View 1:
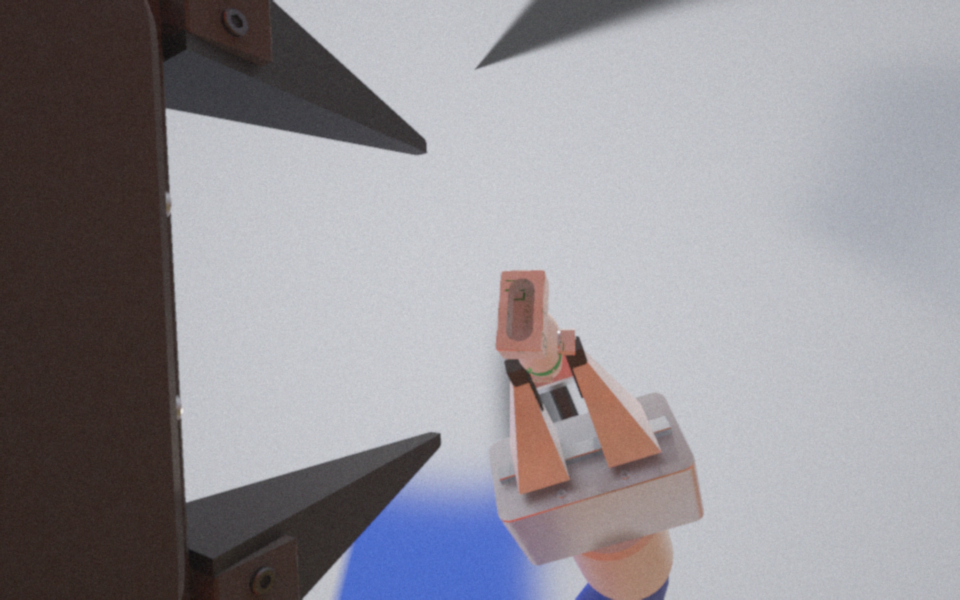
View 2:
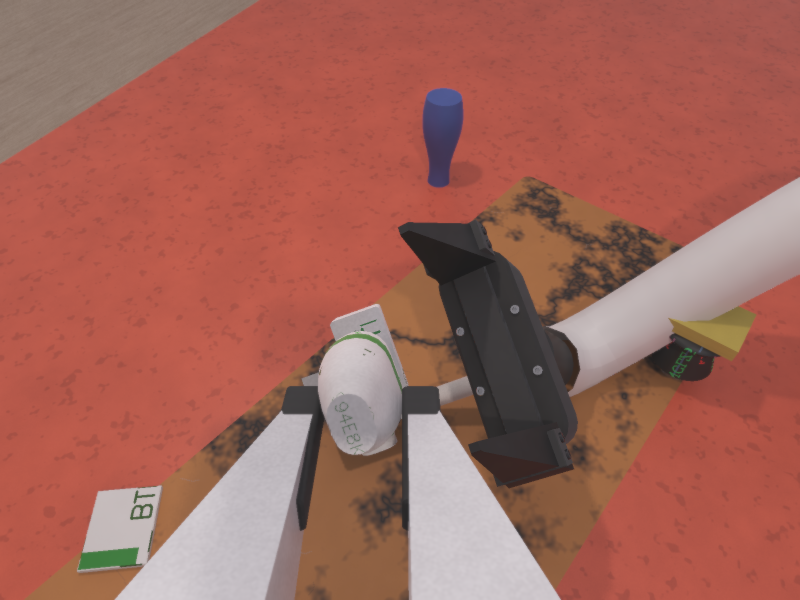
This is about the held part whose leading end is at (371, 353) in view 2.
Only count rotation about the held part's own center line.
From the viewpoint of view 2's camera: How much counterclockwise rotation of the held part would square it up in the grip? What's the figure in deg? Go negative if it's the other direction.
-20
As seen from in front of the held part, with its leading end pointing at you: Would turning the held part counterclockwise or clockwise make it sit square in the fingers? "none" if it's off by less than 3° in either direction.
counterclockwise
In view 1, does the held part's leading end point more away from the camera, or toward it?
toward
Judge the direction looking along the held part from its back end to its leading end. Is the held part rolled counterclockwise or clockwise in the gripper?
counterclockwise
